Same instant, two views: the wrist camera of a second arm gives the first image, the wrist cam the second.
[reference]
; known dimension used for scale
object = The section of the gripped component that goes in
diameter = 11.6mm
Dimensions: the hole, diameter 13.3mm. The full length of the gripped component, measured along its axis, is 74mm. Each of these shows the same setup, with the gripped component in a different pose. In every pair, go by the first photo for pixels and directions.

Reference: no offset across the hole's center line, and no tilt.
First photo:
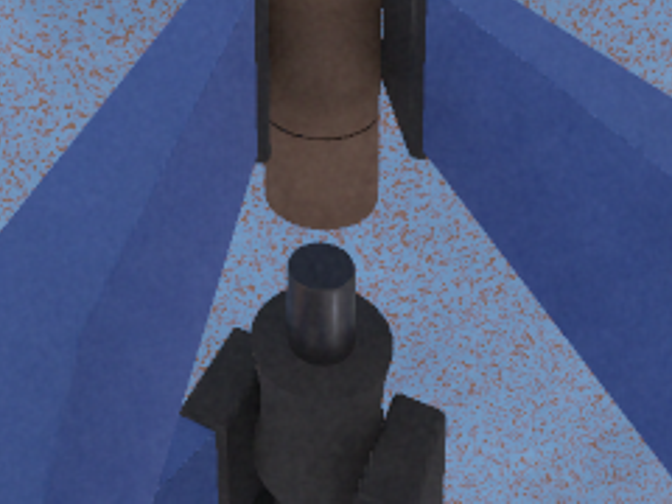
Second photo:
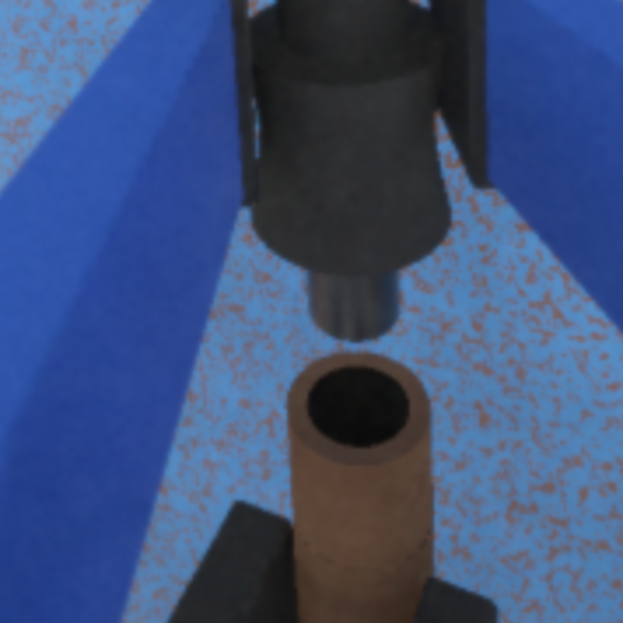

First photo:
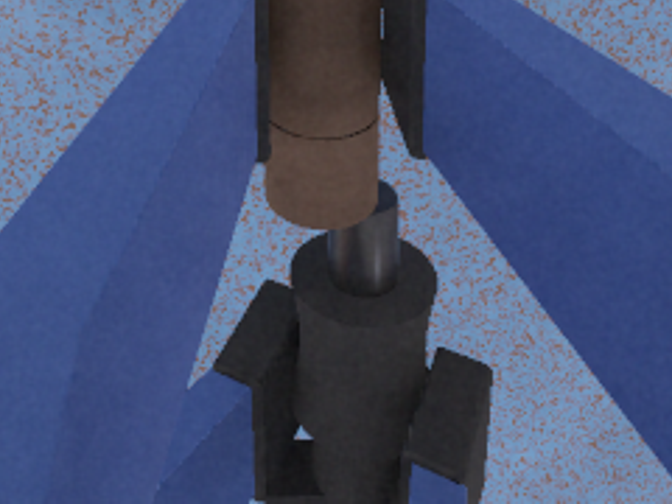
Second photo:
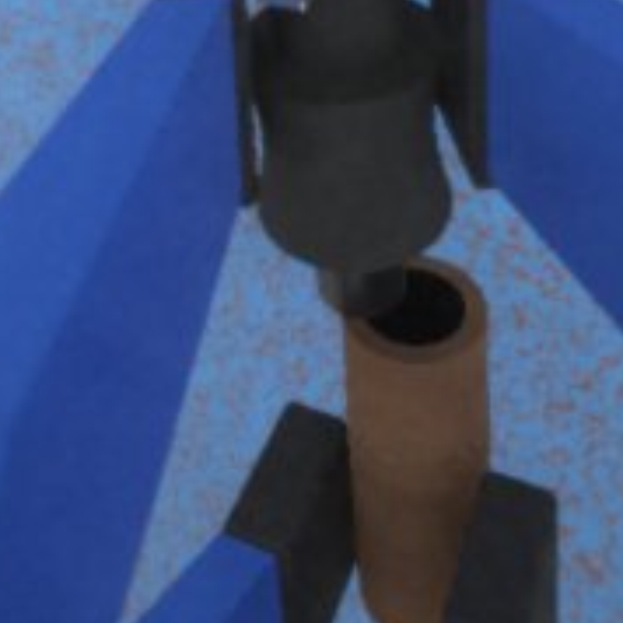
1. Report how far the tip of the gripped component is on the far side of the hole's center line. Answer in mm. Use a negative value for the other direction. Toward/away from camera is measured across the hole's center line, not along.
1.1
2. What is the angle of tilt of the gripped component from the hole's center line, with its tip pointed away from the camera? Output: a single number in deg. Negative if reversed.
4

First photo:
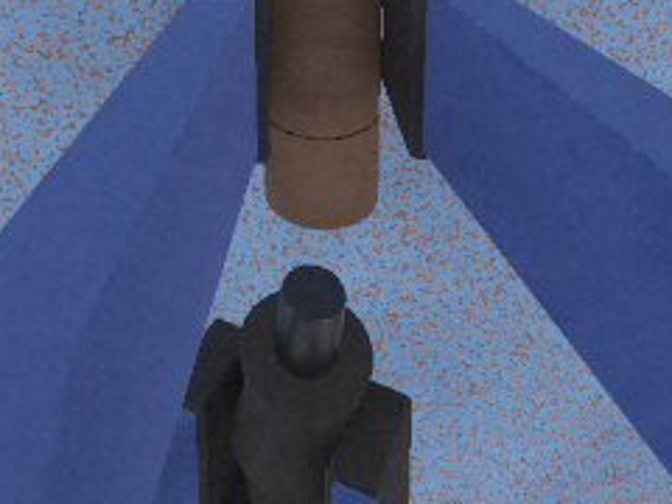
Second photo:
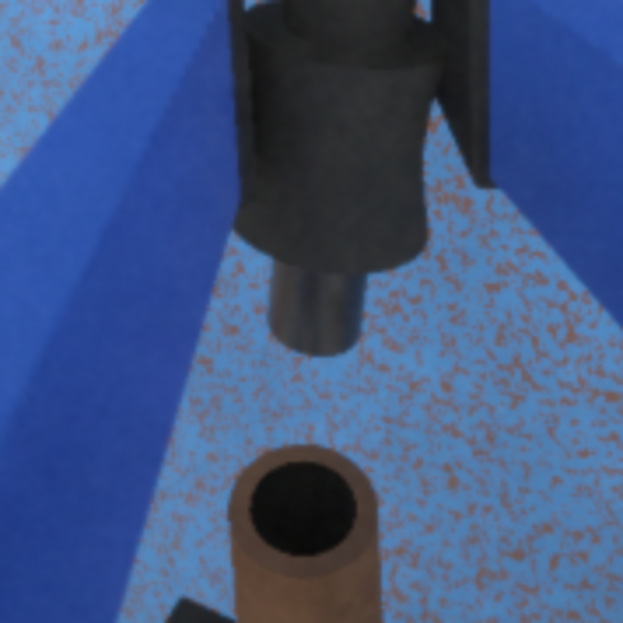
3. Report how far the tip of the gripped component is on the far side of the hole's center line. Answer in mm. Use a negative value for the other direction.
4.0
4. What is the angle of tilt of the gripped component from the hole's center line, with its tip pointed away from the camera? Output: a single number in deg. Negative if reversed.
-9

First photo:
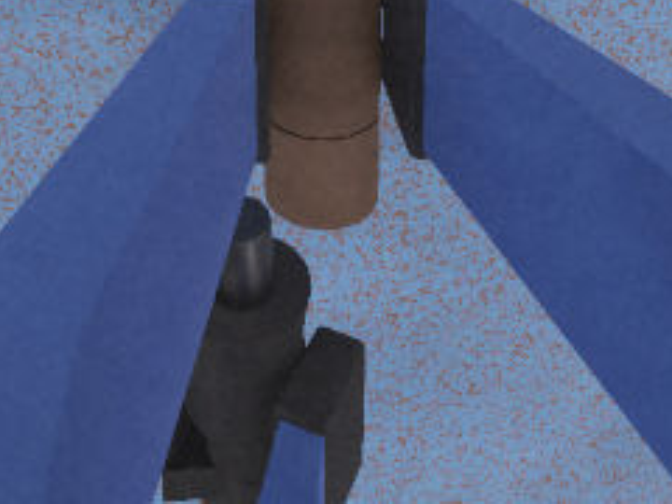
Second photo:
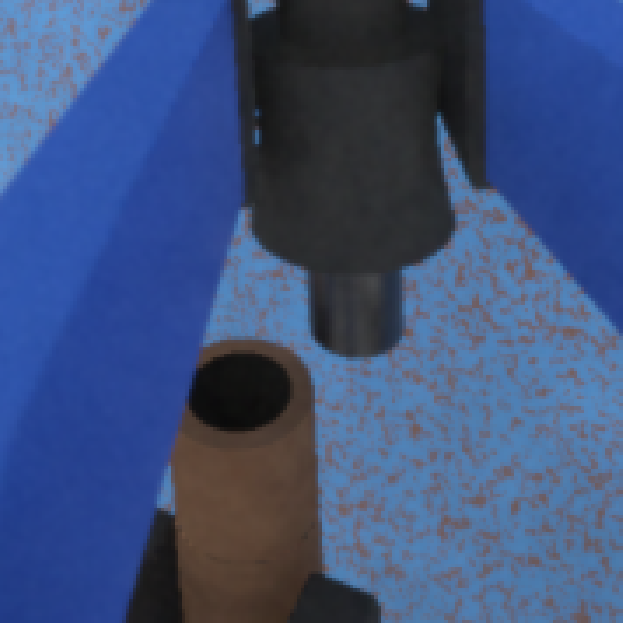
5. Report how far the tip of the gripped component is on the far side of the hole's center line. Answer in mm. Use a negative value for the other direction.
4.7
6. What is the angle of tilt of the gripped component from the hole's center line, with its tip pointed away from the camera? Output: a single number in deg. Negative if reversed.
-4

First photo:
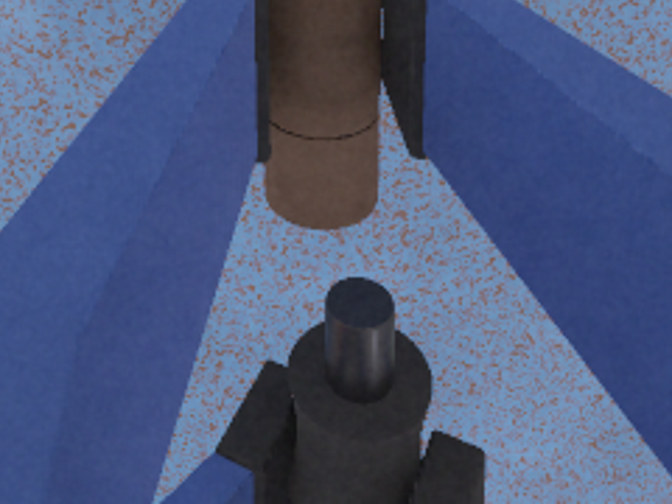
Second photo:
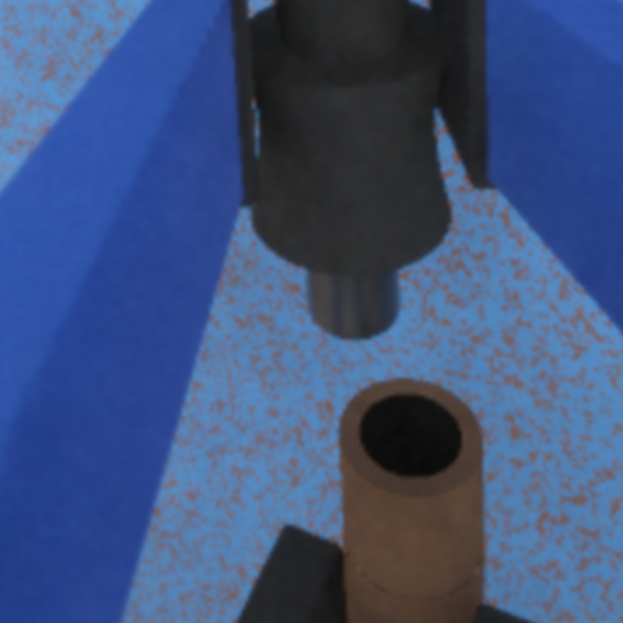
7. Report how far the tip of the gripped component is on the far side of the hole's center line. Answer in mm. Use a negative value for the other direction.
-1.7
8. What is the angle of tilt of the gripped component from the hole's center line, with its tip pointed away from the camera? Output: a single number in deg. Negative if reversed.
0

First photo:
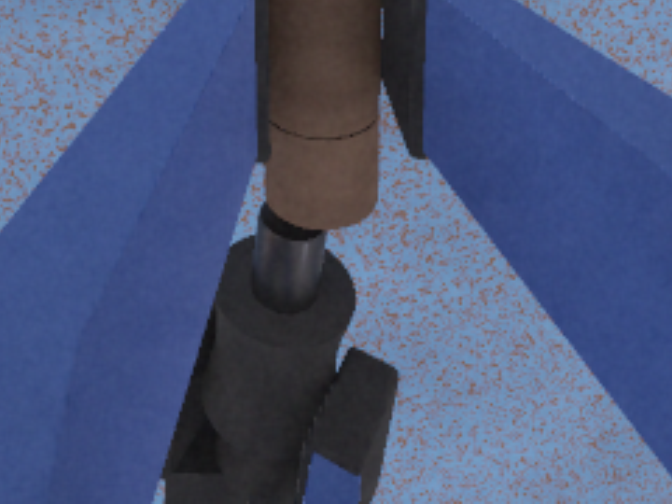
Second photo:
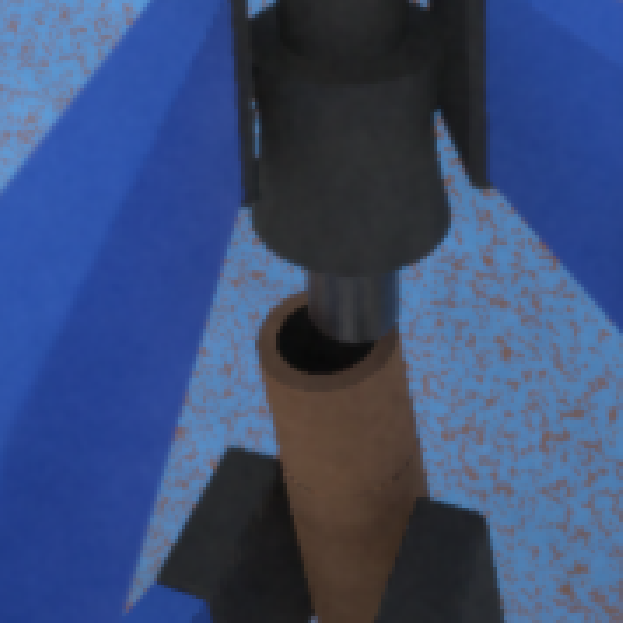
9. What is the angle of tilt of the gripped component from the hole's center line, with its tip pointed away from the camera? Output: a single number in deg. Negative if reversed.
-3
